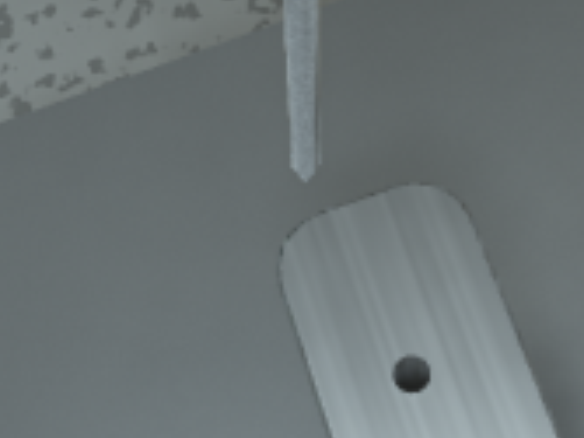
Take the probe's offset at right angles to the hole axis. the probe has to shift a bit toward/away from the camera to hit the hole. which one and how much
toward, 20 mm
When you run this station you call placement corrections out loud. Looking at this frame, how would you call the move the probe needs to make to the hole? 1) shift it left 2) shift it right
2
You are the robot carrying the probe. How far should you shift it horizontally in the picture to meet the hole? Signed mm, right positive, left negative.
+4 mm
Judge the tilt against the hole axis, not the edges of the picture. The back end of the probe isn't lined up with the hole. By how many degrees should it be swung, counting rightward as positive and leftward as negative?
-9°
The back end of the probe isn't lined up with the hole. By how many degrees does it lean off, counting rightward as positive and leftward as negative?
+9°
